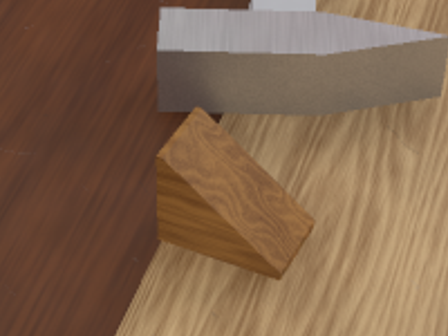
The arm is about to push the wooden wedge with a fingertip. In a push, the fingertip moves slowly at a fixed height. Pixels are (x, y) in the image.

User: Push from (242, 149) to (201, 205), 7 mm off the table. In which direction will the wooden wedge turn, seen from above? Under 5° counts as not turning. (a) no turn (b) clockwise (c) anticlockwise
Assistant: c
